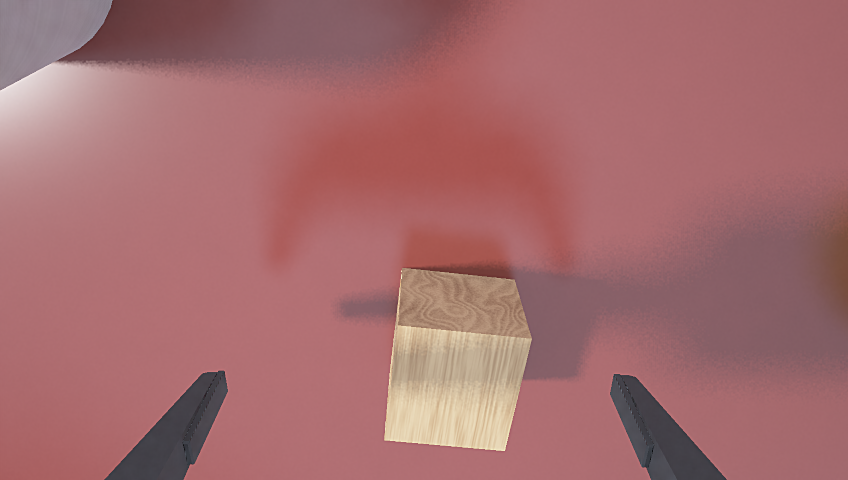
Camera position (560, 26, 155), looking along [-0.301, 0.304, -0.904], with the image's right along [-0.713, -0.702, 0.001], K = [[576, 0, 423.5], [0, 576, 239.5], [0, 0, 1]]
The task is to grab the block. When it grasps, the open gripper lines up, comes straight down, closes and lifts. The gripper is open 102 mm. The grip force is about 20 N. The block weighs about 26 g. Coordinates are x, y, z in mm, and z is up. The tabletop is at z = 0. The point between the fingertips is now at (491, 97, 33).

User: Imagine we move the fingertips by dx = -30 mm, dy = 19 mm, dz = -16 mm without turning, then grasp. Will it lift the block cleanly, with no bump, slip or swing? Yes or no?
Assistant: No
